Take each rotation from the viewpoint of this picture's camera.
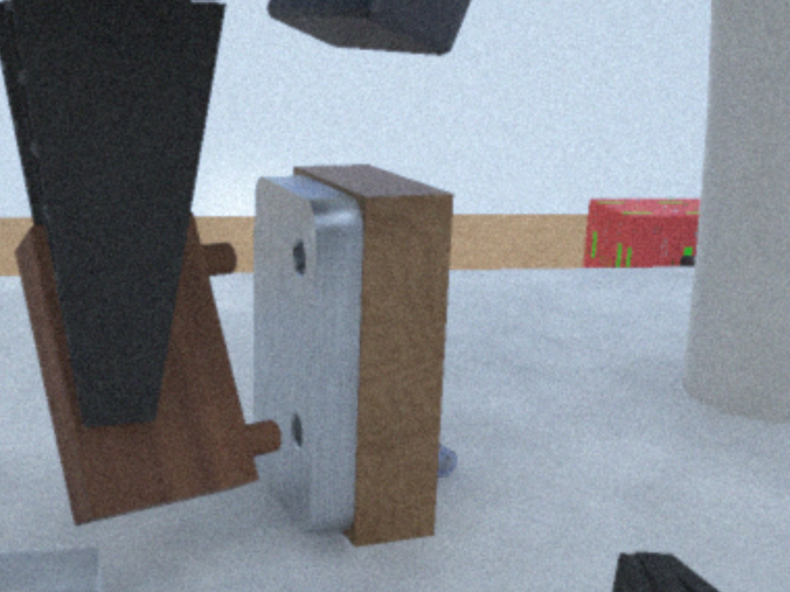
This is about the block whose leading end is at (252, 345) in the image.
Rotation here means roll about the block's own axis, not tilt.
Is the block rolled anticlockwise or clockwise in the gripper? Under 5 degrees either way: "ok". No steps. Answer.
Anticlockwise
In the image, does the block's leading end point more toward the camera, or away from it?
Away
